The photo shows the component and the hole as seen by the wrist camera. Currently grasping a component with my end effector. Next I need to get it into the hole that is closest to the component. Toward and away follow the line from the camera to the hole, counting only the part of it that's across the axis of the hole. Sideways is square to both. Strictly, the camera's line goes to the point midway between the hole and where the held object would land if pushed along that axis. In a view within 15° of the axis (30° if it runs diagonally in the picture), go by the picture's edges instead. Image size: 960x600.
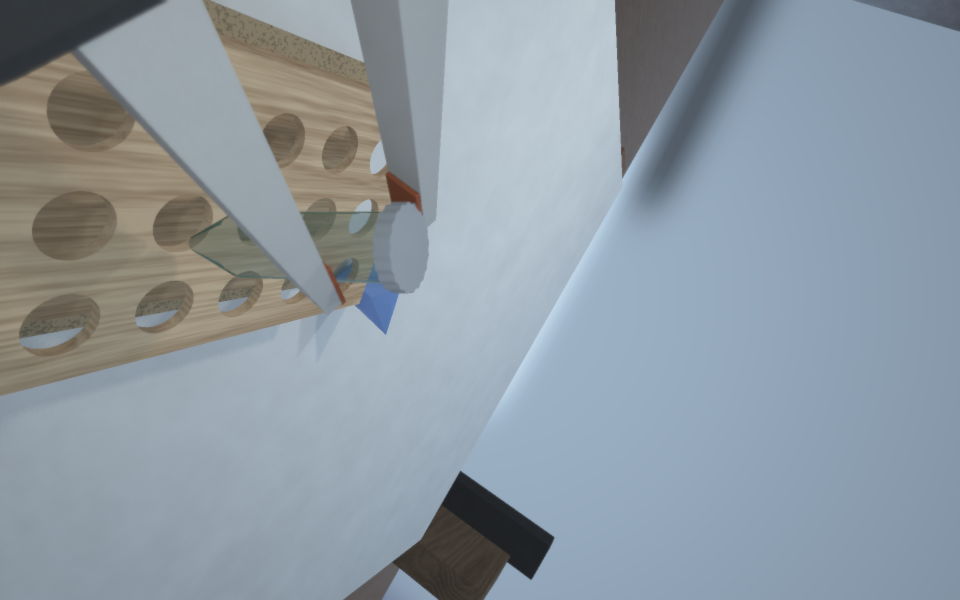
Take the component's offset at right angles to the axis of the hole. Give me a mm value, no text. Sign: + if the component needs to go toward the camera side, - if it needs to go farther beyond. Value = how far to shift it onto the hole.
-1.2

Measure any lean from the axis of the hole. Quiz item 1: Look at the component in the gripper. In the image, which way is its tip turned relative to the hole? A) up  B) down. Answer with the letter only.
B

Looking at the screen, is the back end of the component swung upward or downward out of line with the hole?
upward

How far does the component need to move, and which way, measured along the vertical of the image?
3.5 mm toward the top
